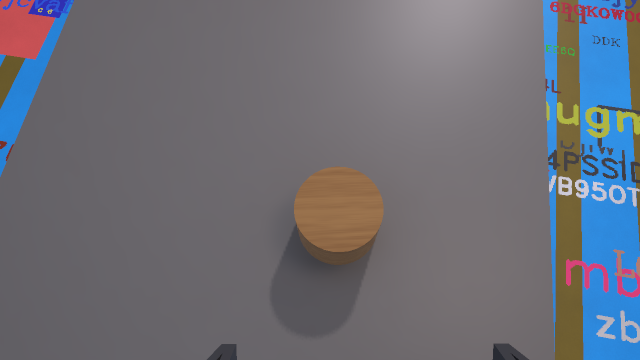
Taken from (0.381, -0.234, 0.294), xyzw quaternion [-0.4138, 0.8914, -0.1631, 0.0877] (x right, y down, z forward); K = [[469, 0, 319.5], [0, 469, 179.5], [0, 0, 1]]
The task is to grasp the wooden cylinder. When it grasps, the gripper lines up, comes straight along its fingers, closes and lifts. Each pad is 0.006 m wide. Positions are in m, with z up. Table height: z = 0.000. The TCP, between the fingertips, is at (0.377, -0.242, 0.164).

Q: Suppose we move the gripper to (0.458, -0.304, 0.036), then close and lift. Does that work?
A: No

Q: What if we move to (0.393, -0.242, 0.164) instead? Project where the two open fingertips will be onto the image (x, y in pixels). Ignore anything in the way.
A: (201, 306) and (448, 305)

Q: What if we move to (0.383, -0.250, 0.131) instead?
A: (262, 323) and (461, 322)
